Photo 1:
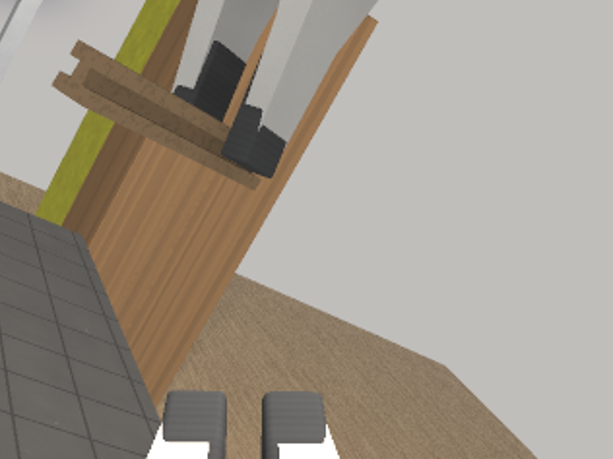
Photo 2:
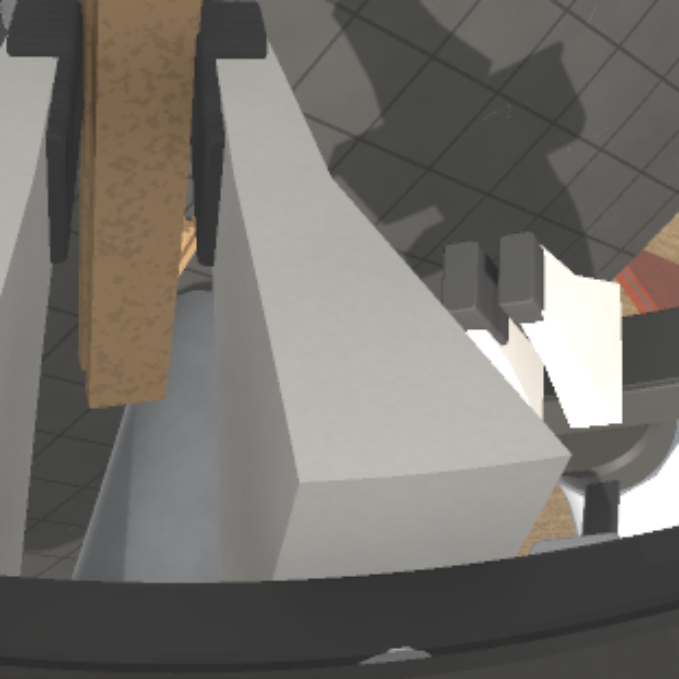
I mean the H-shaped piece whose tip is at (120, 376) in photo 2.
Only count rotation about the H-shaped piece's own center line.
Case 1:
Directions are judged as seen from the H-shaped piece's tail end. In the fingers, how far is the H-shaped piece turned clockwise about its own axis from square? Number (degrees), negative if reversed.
-12
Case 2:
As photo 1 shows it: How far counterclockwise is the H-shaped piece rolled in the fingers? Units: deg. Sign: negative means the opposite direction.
-12
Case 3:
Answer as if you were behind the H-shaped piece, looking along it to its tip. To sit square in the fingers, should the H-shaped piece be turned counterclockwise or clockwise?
Clockwise
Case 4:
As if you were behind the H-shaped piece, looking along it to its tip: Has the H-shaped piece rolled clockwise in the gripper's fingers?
No
